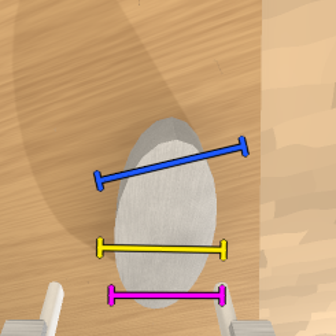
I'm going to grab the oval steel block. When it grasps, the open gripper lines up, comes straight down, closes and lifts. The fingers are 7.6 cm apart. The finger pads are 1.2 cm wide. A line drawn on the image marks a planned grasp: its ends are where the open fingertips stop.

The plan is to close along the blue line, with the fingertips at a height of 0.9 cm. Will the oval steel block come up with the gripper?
No
